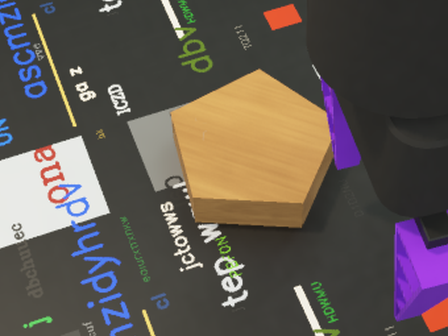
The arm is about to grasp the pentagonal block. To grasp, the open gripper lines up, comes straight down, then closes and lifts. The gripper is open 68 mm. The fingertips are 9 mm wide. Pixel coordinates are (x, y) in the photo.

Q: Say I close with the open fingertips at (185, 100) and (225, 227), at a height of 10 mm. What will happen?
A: It's held firmly, and lifts cleanly.
